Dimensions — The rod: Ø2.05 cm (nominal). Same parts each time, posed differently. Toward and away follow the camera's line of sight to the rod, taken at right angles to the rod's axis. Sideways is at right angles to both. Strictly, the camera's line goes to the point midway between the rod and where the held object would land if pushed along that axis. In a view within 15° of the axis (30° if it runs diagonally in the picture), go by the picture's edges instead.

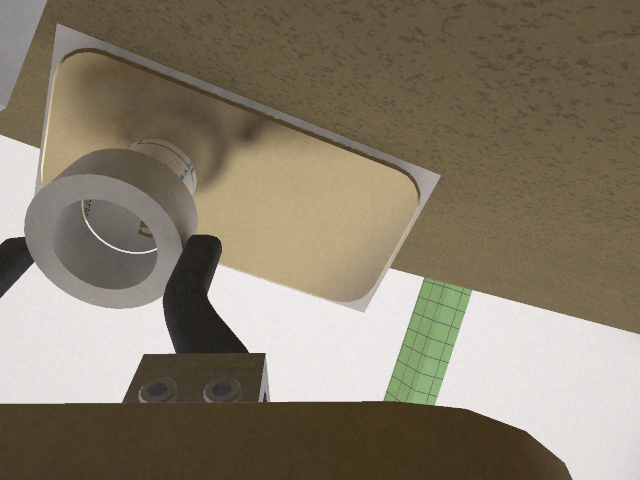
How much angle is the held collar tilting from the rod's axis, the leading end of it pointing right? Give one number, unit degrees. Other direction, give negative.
0.0
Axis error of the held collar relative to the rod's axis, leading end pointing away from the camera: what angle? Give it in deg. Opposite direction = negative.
0.0

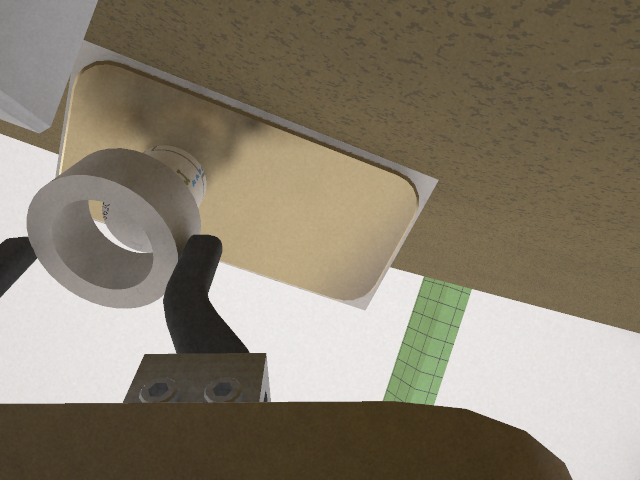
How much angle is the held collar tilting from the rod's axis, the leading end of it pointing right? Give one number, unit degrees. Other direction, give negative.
+4.4
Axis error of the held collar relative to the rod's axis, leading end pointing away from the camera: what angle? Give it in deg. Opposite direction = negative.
-4.6

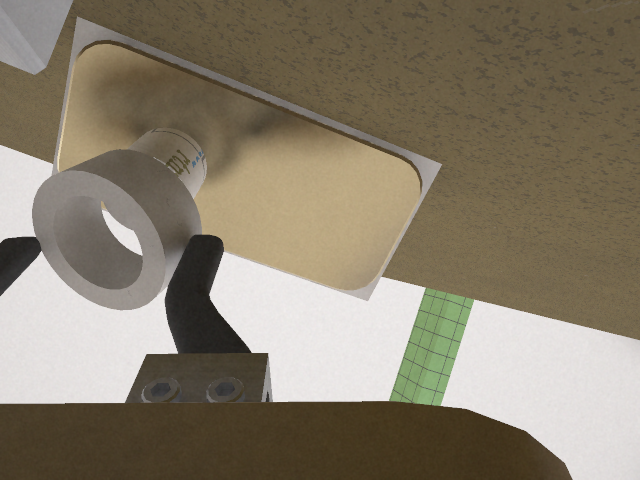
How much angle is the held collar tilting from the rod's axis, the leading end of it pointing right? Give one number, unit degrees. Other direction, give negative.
+13.2

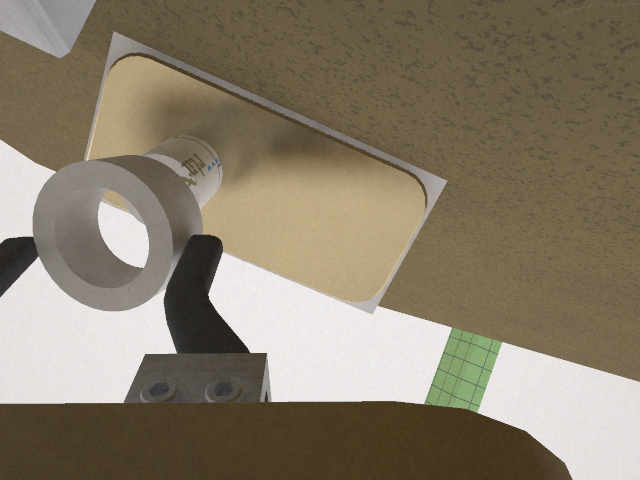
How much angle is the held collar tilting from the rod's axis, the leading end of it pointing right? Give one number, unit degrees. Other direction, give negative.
+6.5
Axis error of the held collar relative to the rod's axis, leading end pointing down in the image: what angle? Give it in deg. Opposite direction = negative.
+9.4

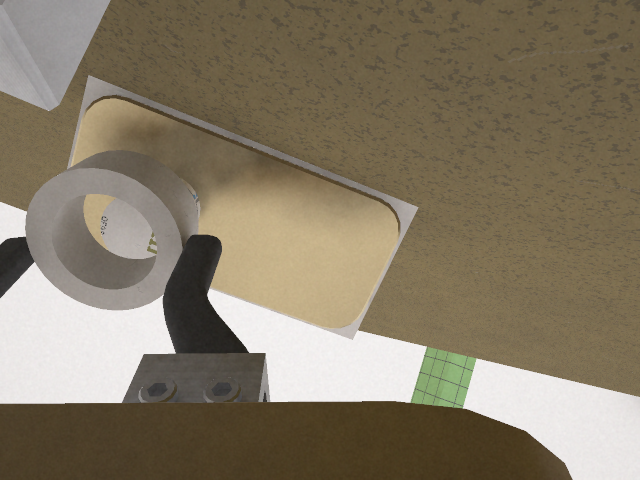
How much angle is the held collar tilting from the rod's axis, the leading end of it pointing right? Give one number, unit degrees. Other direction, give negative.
0.0
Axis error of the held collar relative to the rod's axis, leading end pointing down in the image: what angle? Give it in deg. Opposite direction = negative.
-2.9

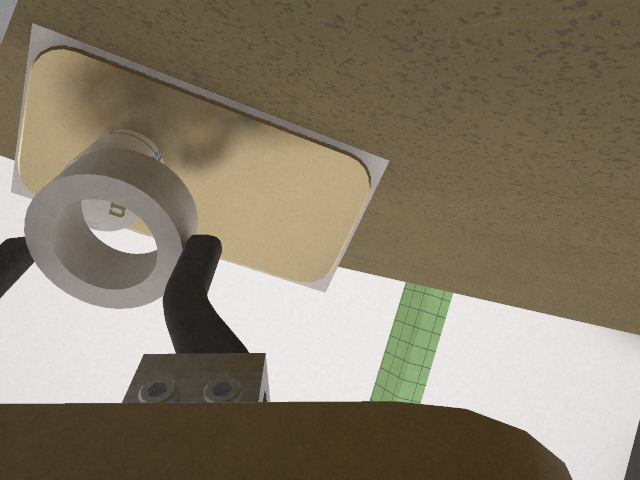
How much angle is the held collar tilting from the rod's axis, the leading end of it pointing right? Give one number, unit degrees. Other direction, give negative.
+2.2
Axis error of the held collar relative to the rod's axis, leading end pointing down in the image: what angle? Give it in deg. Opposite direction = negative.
-1.4

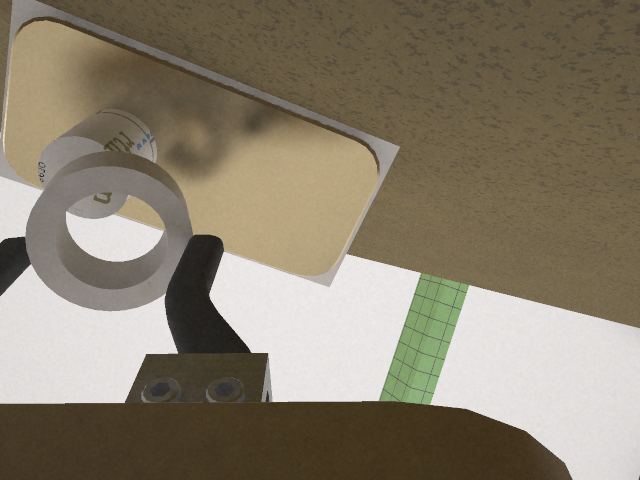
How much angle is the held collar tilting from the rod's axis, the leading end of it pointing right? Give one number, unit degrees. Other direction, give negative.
-7.3
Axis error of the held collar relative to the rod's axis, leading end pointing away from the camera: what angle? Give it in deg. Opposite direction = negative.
+18.2

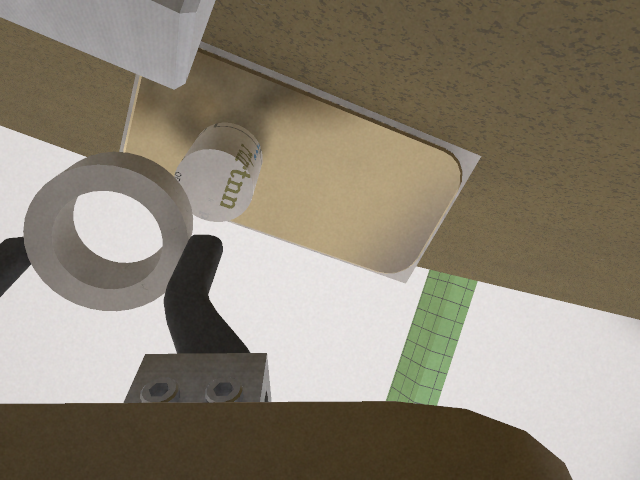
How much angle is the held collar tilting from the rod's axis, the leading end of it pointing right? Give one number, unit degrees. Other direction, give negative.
-2.4
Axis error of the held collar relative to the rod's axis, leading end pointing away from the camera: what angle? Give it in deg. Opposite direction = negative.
+13.6
